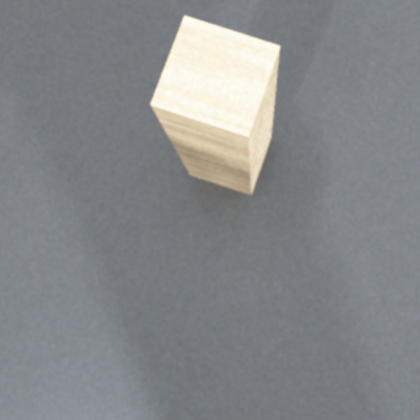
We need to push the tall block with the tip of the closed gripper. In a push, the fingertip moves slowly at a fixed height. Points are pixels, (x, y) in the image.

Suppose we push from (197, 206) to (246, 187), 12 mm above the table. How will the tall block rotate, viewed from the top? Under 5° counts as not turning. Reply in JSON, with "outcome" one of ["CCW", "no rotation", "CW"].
{"outcome": "CCW"}
